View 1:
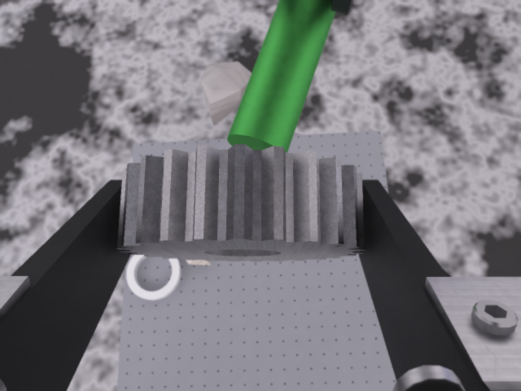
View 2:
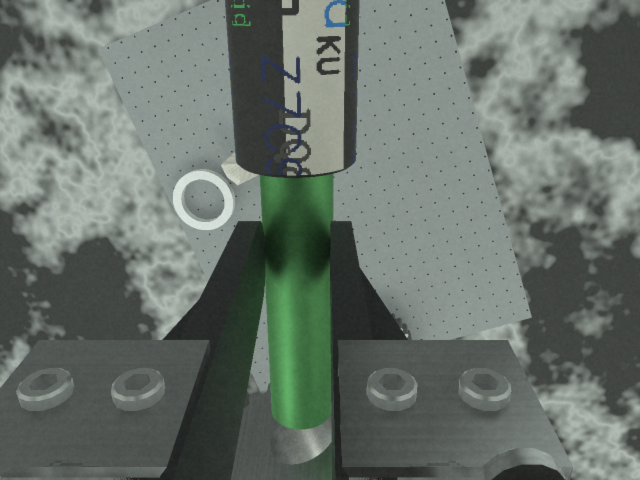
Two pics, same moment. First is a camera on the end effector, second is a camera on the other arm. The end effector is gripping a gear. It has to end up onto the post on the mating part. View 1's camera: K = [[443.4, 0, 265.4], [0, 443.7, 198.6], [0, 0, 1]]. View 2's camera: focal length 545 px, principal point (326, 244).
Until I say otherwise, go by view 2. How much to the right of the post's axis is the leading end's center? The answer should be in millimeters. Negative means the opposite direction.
0
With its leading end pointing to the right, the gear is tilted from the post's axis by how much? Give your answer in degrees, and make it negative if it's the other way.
-19
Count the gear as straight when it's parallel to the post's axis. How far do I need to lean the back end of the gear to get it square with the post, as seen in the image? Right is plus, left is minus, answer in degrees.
-19°
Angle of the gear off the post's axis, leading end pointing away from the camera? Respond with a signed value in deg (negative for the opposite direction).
0
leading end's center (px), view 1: (244, 182)
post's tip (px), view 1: (256, 149)
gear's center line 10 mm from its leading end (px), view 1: (243, 230)
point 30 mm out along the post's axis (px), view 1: (206, 285)
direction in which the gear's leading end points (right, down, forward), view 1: [0.00, -0.98, 0.21]
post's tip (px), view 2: (302, 408)
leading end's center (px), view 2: (302, 435)
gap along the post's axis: 8 mm
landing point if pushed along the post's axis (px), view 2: (301, 408)
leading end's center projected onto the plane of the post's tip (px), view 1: (256, 149)
